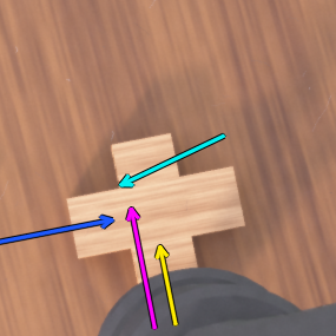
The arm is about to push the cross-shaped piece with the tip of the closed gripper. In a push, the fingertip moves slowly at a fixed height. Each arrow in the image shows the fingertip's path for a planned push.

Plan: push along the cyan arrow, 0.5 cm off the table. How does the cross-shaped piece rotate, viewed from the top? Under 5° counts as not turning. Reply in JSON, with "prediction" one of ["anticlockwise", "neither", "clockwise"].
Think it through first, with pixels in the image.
The push goes from (223, 136) to (121, 184).
In the image, it goes mostly left.
The center of mass is at (154, 213).
The push's line passes above the center of mass.
Pushing left, above the center of mass, turns it counterclockwise.
Answer: {"prediction": "anticlockwise"}
